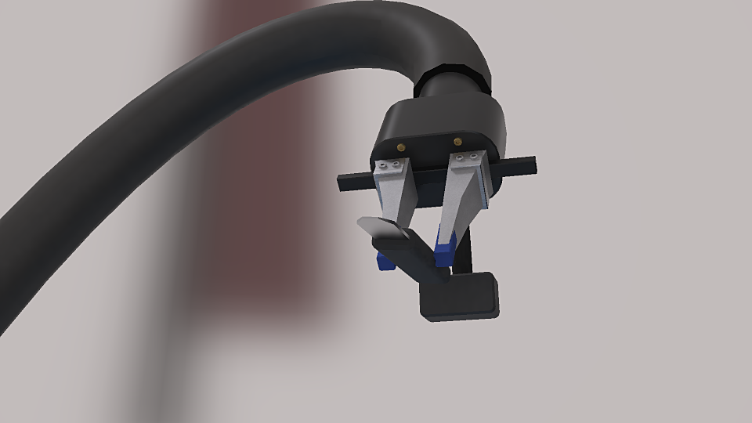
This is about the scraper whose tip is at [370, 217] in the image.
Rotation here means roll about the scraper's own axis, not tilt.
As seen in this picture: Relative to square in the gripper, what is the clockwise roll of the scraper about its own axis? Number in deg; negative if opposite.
+6

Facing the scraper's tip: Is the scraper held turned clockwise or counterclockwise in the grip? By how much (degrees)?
clockwise, 6°

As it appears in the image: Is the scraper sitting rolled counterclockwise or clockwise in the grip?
clockwise
